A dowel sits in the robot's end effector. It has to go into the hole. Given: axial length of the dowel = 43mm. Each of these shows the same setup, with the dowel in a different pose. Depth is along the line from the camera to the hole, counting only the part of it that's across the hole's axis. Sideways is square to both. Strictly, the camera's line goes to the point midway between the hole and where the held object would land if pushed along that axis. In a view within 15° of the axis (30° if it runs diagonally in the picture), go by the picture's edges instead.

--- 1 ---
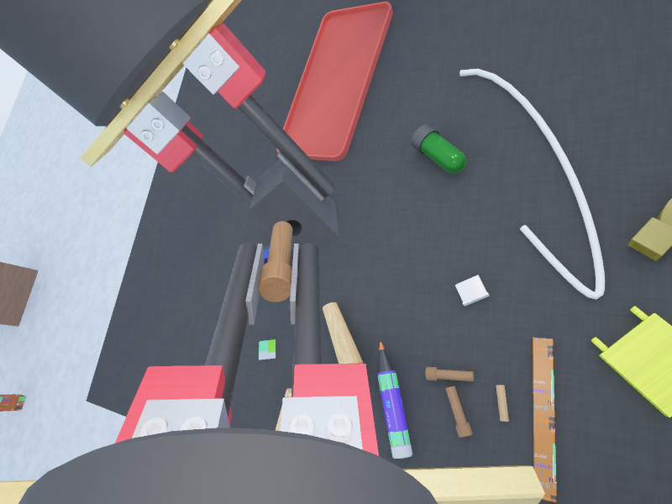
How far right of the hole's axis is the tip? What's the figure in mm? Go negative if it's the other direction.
-4.5

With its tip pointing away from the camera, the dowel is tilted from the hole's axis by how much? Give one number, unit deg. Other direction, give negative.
0

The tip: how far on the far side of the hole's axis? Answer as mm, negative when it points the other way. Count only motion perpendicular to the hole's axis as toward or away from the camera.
-8.7

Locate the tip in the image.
(282,229)

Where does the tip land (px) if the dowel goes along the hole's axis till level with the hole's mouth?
(285,212)

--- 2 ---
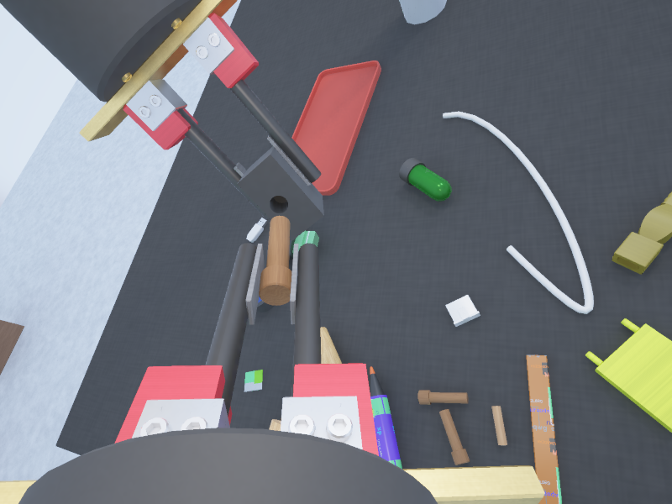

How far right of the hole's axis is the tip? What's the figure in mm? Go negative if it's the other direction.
2.7

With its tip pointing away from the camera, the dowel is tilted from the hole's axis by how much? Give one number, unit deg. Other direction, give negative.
-17

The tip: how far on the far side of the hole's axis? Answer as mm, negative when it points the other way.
-1.1

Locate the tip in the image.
(280,223)

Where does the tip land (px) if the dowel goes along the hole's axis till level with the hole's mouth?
(284,203)

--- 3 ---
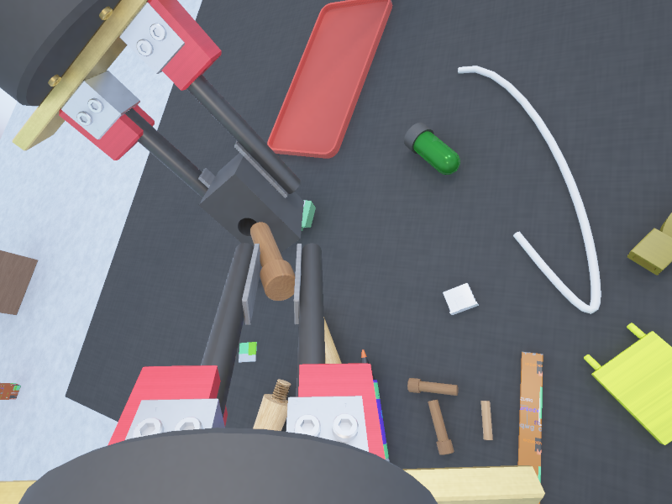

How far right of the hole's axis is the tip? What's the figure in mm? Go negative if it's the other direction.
5.4

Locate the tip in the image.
(260,230)

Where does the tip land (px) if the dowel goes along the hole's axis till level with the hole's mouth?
(260,227)

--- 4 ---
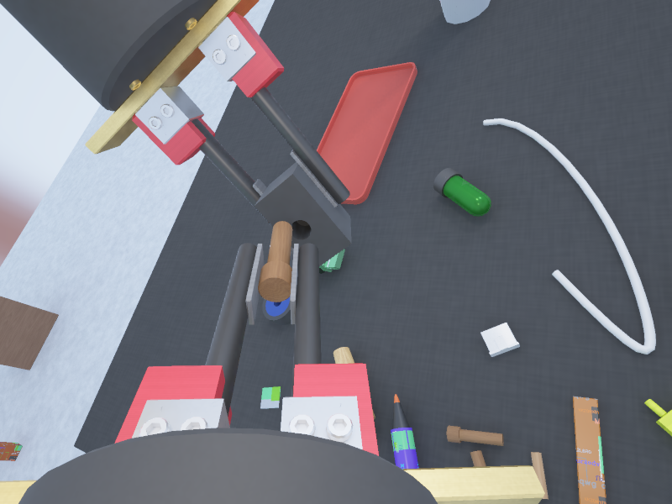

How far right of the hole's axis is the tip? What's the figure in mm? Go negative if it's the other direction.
-7.7

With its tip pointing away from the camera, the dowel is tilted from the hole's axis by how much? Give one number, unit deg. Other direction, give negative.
-8

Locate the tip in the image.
(282,229)

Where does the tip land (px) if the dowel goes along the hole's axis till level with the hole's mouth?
(283,228)
